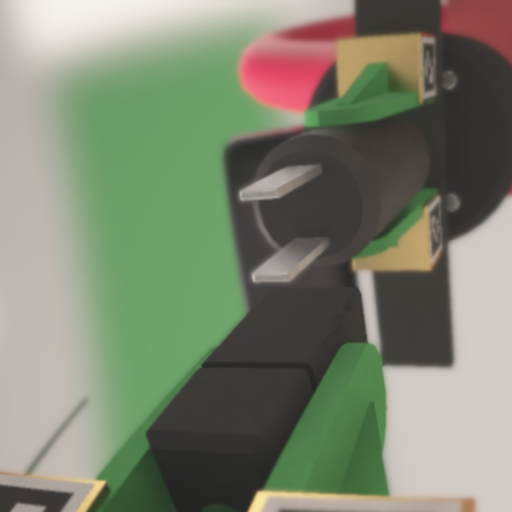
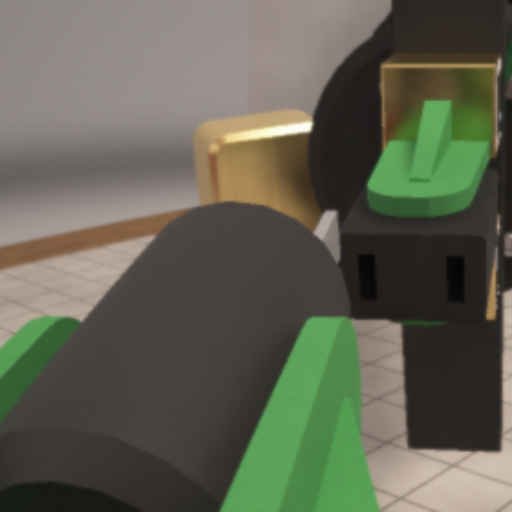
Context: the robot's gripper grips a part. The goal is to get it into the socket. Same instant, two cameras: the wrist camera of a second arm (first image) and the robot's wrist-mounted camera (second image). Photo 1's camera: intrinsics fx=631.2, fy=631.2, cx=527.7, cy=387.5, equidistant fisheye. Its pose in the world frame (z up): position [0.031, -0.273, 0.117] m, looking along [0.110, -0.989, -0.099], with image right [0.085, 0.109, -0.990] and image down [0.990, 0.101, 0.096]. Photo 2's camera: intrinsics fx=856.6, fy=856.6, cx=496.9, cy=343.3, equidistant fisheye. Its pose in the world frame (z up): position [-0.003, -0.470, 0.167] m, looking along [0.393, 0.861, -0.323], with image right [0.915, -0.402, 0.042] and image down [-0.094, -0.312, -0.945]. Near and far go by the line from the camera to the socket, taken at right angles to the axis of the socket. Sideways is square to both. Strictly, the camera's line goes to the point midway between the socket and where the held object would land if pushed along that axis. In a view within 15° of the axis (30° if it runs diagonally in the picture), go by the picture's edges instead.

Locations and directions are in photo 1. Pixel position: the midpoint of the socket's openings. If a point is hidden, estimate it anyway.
(324, 359)
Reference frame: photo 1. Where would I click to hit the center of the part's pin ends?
(263, 237)
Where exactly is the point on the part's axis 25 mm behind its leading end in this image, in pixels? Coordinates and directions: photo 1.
(323, 196)
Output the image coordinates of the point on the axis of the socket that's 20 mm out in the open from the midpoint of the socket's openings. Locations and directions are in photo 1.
(362, 298)
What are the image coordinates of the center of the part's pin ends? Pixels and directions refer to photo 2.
(286, 233)
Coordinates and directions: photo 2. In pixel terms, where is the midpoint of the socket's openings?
(411, 278)
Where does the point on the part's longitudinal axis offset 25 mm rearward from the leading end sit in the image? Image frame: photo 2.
(231, 326)
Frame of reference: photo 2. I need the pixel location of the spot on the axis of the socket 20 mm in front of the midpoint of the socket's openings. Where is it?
(388, 346)
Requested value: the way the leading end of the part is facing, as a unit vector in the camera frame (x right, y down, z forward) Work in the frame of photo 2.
[0.01, -0.50, 0.87]
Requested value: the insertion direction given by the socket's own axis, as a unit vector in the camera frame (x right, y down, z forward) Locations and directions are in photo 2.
[0.05, -0.48, 0.88]
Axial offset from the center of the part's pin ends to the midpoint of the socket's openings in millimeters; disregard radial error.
9.9 mm
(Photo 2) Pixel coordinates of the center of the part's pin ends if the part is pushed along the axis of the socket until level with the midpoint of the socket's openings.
(305, 207)
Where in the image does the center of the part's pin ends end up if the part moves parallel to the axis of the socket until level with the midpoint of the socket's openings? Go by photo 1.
(234, 262)
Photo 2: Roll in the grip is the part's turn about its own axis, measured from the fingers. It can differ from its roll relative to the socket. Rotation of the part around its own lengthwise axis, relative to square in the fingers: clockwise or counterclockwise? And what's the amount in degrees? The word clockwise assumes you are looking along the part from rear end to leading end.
0°
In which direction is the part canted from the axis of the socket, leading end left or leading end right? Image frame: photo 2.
left
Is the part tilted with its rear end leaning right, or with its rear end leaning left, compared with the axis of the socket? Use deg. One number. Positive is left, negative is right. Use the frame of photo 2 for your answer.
-3
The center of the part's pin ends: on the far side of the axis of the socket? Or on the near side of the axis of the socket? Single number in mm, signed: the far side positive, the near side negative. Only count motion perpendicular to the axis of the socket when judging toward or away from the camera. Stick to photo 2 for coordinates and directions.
-2.2
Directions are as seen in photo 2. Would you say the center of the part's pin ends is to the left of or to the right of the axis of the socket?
left
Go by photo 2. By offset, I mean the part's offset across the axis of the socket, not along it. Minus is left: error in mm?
-18.0 mm
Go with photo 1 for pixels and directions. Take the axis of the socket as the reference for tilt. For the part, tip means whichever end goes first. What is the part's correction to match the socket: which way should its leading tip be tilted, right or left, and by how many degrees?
Right, 2 degrees
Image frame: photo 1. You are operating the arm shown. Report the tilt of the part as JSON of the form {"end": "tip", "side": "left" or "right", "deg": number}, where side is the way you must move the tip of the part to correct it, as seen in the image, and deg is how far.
{"end": "tip", "side": "right", "deg": 2}
